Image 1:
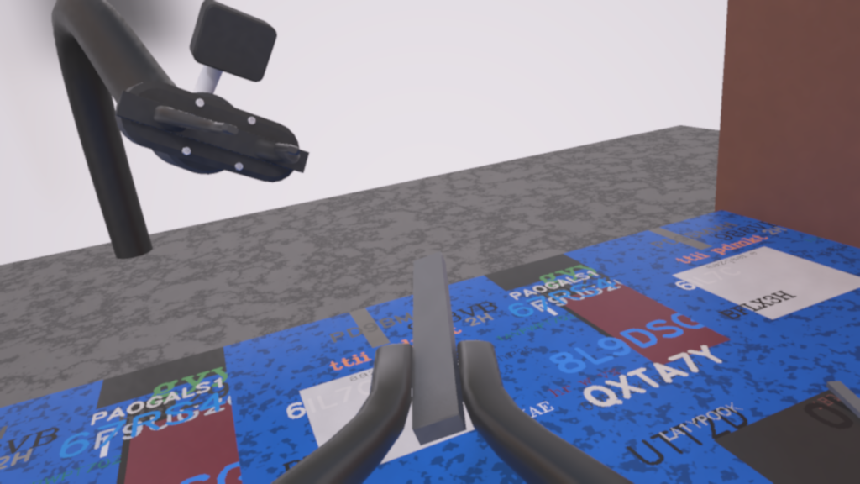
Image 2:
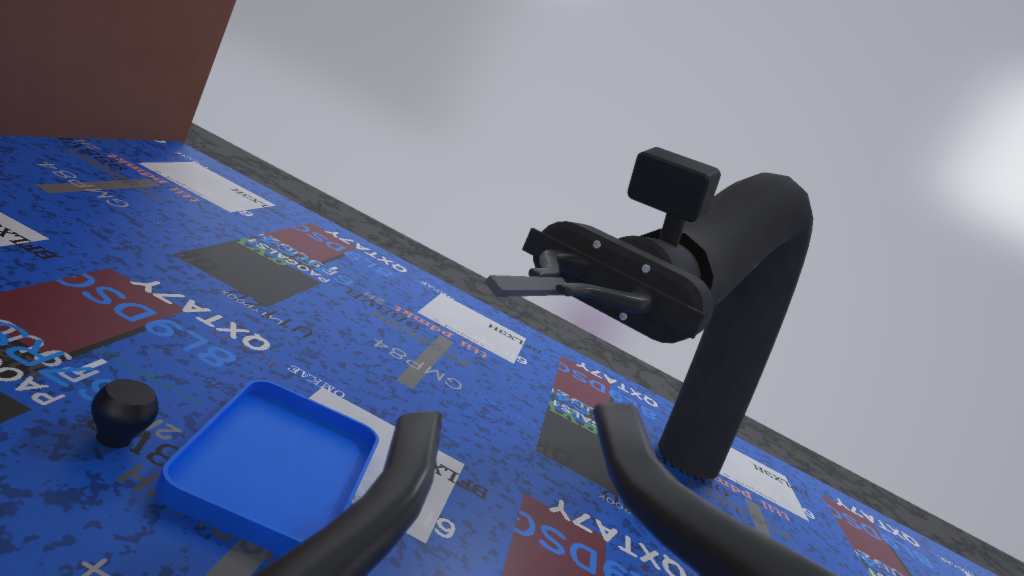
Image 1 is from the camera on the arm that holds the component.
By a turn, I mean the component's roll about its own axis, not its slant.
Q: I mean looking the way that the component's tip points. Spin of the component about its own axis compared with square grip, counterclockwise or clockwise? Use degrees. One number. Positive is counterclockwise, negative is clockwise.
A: 19.5
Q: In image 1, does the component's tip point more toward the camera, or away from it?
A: away
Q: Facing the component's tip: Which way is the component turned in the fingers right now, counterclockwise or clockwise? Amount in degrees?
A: 19.5° clockwise
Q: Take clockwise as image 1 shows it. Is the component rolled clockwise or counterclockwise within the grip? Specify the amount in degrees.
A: 19.5° counterclockwise
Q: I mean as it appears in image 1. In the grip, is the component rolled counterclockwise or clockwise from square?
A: counterclockwise
